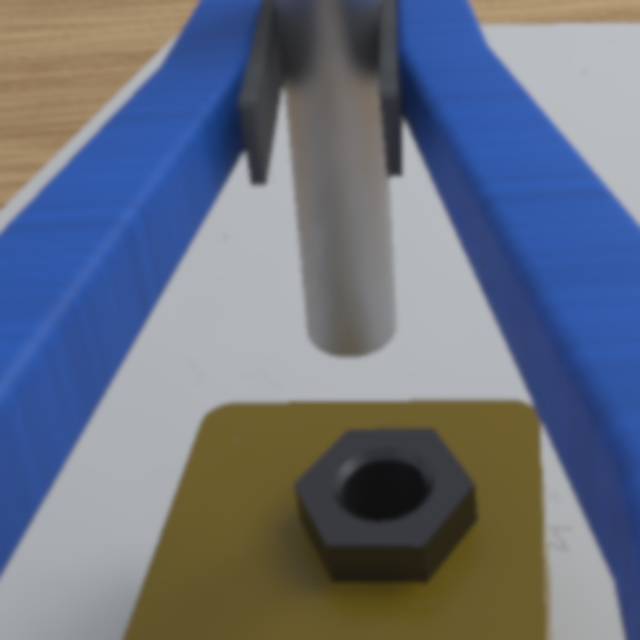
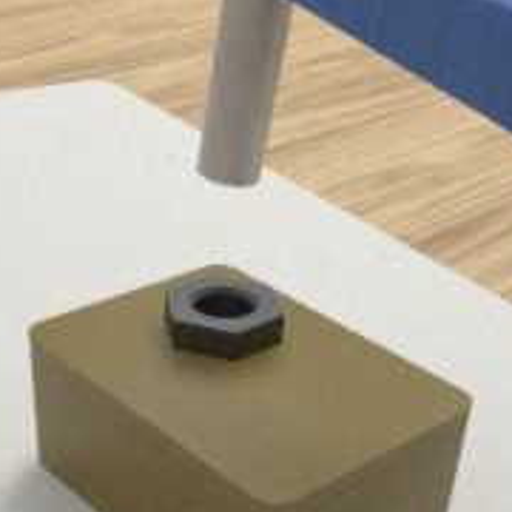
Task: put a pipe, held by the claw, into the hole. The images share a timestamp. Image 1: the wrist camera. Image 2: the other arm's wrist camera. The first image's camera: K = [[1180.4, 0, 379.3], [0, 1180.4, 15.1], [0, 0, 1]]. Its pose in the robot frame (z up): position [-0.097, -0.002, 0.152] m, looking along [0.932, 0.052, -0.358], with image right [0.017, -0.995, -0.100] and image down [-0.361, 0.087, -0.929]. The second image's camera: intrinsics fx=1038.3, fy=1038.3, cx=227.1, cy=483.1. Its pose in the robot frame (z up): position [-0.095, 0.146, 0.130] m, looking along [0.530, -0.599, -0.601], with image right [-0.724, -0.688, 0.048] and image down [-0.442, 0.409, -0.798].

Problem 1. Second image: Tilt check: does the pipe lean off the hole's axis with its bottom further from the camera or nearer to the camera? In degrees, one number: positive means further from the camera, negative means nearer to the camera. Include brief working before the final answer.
If it were straight, the pipe would be seen about 70° from end-on
It's seen about 68° from end-on
Its top leans 70 - 68 = 2° nearer to the camera, so its bottom points further from the camera
=> 2
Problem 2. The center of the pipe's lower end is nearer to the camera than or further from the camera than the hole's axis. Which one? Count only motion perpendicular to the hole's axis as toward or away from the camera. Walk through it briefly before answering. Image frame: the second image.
The second image: bottom at [228, 173], hole at [223, 302]
The first image: bottom at [351, 325], hole at [383, 483]
Let g be the gap along the axis, d the offset away from the second image's camera, and s the offset to the right in the second image
s ≈ -0.4 mm
In the second image it looks 22.6 mm out along the axis: 0.89 g + 0.45 d = 22.6
In the first image it looks -1.5 mm across the axis (right is positive): 0.81 d + 0.59 s = -1.5
Solving: g = 26.2 mm, d = -1.6 mm
=> nearer
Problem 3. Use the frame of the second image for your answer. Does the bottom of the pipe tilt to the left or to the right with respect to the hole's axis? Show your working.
Bottom at [228, 173]
20 mm back along its center line: [248, 58]
If it were straight, that would be at [234, 55]
The difference has a component of 14.2 px to the right
At about 6.03 px/mm, that's 14.2 / 6.03 = 2.4 mm
Its top leans asin(2.4 / 20) = 7° that way, so its bottom points to the left
=> left
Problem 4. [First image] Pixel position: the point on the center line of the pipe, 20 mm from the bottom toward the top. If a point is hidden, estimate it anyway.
[342, 196]
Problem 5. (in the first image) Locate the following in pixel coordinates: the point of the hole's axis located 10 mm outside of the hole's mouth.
[375, 423]
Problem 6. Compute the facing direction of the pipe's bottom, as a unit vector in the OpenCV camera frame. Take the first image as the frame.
[0.04, 0.89, 0.46]
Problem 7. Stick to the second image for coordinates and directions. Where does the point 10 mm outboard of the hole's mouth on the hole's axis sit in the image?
[226, 254]
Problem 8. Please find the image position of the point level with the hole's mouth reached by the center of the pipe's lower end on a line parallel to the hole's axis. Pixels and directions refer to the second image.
[221, 305]
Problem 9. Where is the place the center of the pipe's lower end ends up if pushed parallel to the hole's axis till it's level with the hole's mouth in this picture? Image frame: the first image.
[373, 488]
